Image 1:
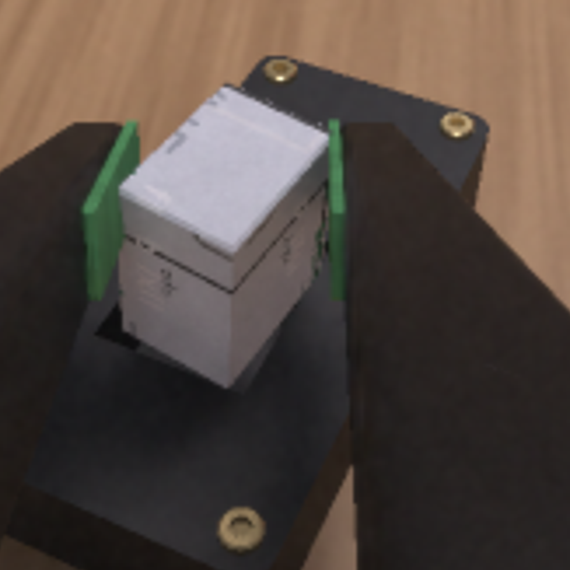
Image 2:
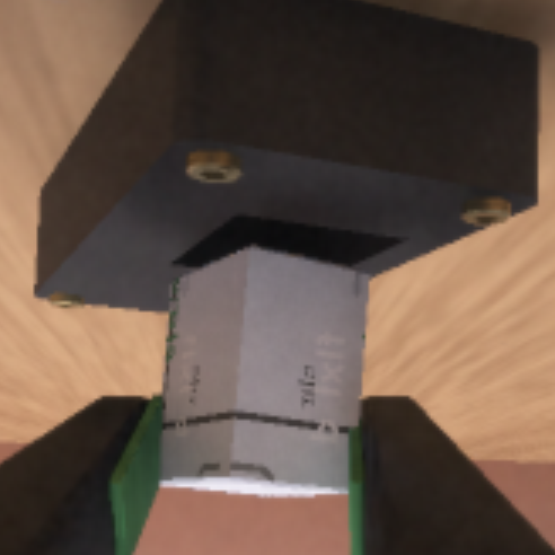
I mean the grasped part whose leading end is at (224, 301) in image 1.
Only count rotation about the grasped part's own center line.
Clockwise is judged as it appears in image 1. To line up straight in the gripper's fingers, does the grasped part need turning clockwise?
No

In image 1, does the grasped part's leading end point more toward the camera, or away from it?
Away
